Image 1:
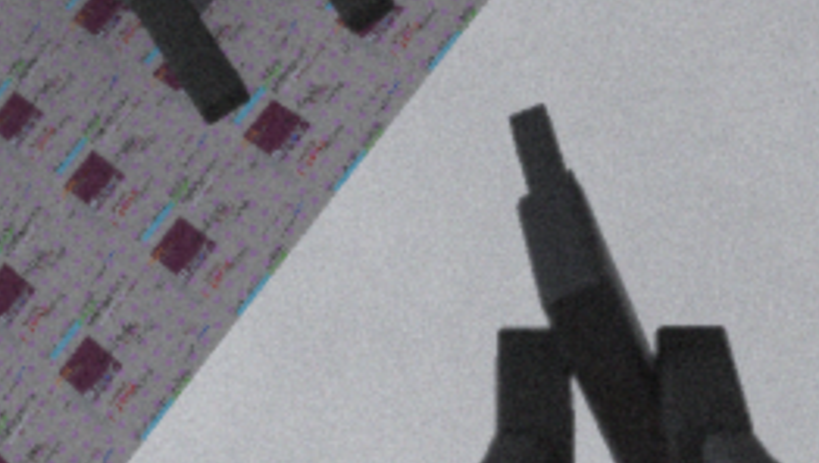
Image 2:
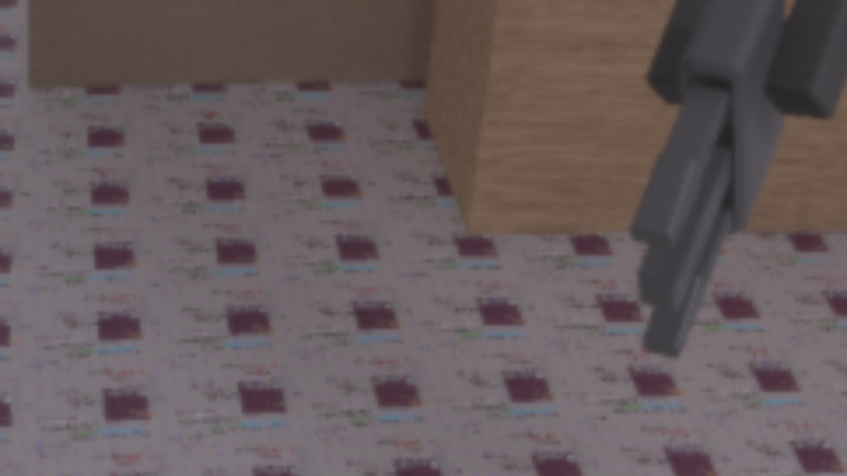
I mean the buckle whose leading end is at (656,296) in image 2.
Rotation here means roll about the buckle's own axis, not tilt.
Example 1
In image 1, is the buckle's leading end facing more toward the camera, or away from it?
Away
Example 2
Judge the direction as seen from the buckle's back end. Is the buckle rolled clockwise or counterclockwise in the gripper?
Counterclockwise
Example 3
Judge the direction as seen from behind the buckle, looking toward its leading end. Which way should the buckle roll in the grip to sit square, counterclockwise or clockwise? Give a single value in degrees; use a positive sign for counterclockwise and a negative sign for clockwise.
-20
